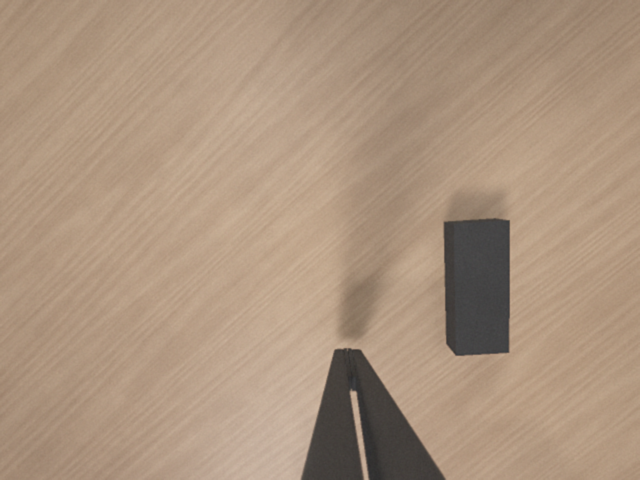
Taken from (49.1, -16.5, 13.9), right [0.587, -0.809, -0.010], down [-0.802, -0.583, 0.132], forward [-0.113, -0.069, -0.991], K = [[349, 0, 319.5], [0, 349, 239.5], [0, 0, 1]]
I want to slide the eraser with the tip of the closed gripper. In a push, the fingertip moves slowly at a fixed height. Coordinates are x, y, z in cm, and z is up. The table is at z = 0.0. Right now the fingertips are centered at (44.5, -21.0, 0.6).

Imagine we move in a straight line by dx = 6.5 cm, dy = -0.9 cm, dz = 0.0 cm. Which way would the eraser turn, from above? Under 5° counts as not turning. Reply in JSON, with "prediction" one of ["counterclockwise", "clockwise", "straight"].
{"prediction": "clockwise"}

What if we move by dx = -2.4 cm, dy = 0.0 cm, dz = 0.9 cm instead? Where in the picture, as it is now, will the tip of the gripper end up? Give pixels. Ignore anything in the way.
(312, 412)

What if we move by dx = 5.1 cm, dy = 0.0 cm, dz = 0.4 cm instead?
(428, 256)

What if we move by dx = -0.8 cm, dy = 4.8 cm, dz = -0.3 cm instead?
(239, 298)

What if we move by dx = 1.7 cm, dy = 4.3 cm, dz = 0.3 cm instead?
(283, 260)
